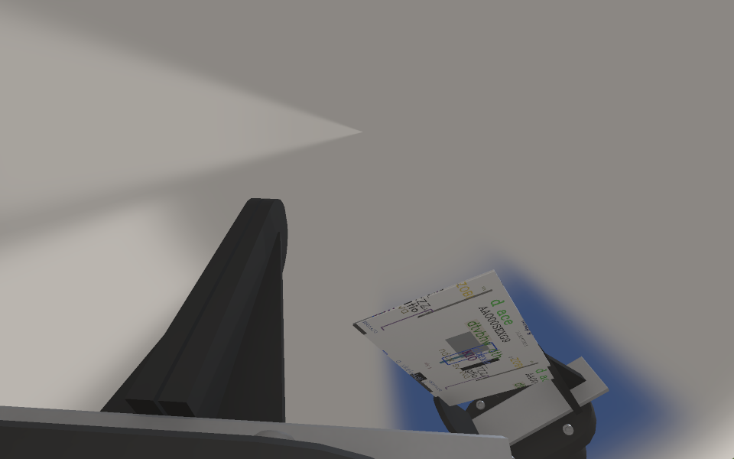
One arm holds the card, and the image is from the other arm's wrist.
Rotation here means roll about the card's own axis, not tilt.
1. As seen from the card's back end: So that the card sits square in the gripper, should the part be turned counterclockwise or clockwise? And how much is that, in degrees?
Clockwise, 15 degrees

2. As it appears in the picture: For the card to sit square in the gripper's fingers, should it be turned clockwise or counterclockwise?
Counterclockwise

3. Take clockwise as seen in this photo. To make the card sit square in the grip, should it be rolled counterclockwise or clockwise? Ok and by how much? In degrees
Counterclockwise, 15 degrees
